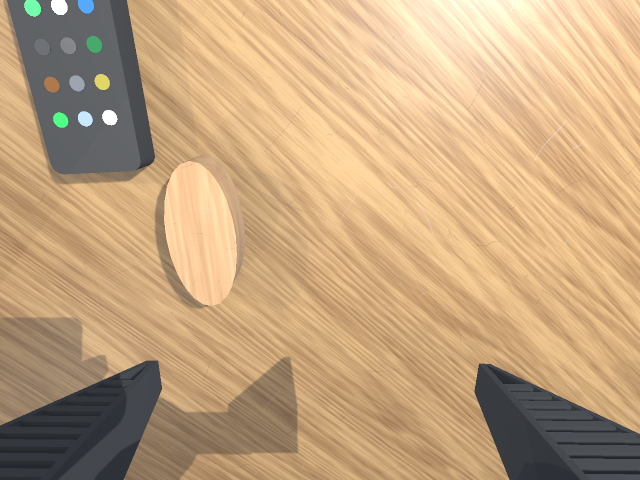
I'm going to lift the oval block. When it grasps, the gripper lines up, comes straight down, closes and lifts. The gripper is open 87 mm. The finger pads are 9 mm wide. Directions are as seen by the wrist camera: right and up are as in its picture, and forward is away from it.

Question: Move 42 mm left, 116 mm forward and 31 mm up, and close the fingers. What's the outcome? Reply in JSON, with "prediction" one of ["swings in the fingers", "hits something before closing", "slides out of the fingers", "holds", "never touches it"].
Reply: {"prediction": "holds"}
